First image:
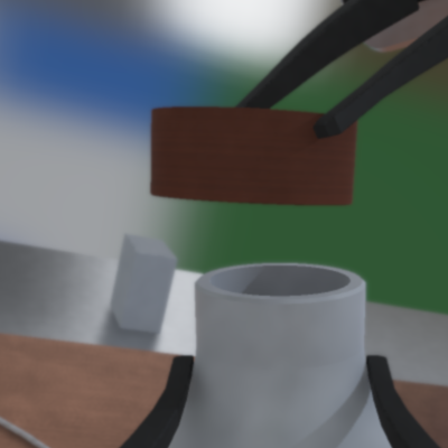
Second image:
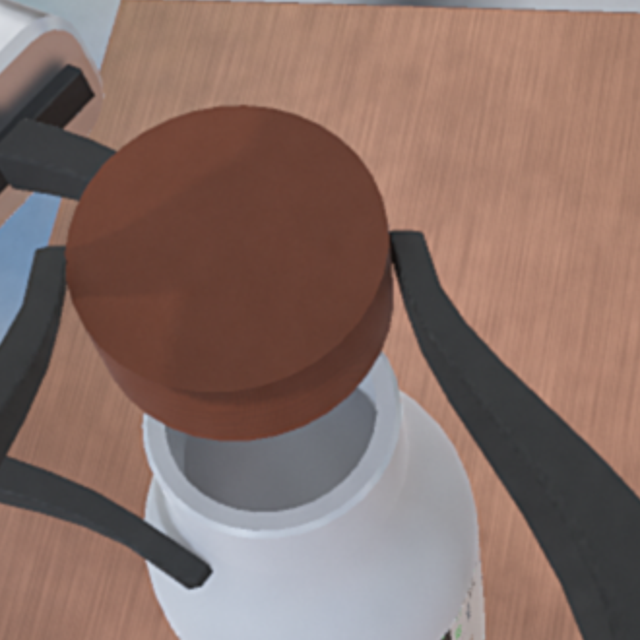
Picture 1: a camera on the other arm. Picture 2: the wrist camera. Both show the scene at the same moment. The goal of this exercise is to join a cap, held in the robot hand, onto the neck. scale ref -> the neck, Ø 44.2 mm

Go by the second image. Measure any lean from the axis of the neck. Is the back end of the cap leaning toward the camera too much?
Yes
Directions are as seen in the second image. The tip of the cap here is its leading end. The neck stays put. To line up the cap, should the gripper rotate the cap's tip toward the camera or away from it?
Rotate the tip 5° toward the camera.
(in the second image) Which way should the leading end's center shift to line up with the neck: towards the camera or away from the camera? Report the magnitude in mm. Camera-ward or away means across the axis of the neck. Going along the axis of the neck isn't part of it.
Towards, 9.2 mm
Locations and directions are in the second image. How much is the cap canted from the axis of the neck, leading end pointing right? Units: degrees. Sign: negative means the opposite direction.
0
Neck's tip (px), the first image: (280, 279)
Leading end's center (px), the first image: (252, 199)
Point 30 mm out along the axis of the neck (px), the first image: (280, 160)
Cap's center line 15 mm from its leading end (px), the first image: (254, 134)
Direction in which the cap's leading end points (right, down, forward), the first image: [-0.05, 0.98, 0.22]
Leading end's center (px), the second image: (242, 297)
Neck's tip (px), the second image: (269, 410)
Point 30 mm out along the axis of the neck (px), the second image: (238, 319)
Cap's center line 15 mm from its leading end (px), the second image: (228, 253)
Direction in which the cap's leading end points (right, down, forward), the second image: [0.16, 0.53, 0.83]
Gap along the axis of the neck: 21.2 mm
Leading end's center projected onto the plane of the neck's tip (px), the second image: (263, 361)
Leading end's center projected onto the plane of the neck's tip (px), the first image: (252, 284)
